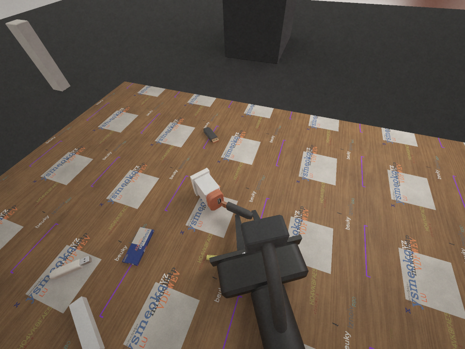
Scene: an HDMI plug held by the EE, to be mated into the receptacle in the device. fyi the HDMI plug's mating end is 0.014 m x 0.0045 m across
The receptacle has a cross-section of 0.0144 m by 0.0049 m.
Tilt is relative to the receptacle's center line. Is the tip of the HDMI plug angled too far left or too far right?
Too far left
